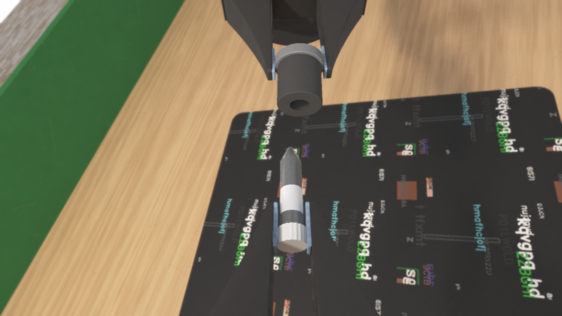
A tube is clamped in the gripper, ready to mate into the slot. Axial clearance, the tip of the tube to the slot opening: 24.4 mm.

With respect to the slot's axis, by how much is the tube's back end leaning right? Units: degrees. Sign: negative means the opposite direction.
1

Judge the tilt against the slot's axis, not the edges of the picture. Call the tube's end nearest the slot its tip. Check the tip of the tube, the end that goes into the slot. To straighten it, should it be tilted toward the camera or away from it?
Toward the camera

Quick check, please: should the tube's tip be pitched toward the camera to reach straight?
Yes

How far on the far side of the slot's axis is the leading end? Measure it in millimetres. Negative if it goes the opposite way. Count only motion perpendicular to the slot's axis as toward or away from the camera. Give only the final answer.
-1.6

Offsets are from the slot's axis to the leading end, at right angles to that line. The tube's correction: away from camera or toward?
Away from the camera.
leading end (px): (290, 148)
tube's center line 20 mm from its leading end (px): (291, 183)
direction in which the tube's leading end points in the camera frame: [0.00, -0.77, 0.64]
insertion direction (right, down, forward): [0.01, -0.92, 0.39]
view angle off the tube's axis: 48°
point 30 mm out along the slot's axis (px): (300, 160)
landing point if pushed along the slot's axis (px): (290, 103)
